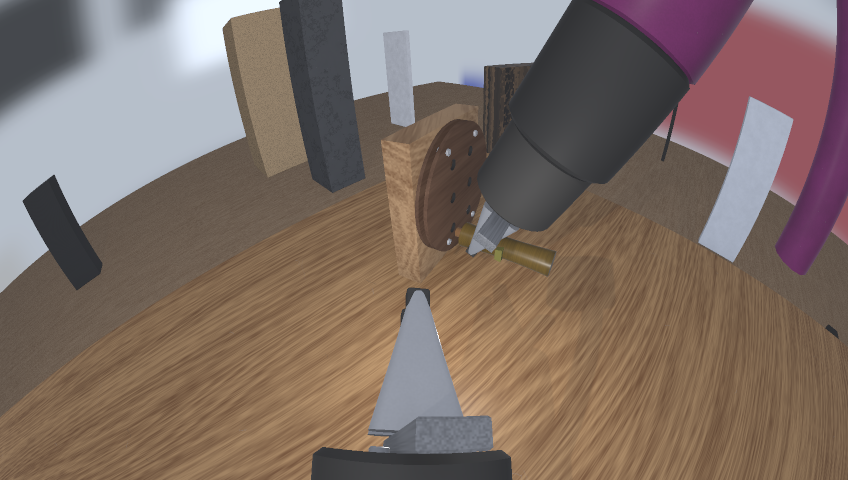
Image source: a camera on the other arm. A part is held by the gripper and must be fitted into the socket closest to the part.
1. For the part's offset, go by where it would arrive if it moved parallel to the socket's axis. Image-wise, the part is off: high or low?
Low
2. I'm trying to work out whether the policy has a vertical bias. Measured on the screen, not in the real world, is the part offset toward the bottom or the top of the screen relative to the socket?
Bottom
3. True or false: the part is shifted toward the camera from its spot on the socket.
False
